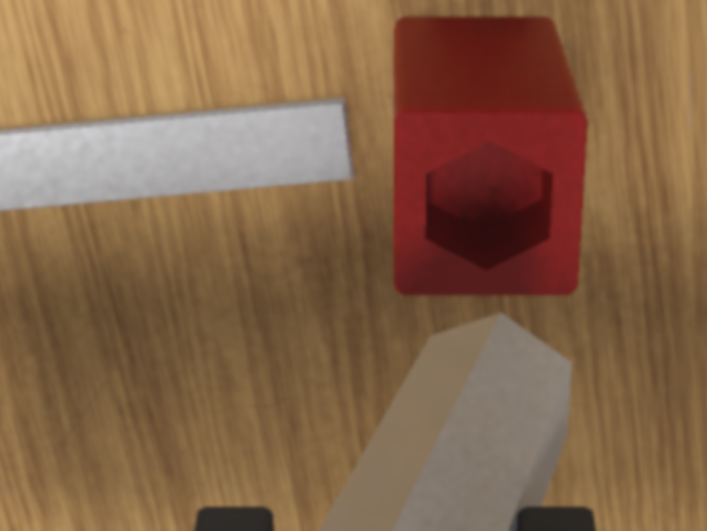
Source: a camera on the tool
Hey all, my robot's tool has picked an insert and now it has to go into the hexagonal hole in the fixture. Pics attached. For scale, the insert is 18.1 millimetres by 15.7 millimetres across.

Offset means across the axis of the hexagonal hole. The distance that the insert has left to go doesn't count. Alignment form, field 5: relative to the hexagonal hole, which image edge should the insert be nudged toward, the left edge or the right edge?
Right edge
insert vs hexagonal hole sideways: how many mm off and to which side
1.3 mm, left
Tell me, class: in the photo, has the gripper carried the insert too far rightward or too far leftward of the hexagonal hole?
It has carried it too far leftward.
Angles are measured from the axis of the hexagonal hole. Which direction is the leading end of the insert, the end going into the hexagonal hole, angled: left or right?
right
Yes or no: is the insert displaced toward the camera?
Yes
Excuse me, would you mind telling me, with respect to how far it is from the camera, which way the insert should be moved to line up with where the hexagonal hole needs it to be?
Farther from the camera
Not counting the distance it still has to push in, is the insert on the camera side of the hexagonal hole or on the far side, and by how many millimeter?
On the camera side, 2.7 mm.
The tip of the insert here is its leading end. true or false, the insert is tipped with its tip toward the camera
false
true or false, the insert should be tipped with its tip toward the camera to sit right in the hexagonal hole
true
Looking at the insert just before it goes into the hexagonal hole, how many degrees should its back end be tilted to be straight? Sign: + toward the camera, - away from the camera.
-3.1°
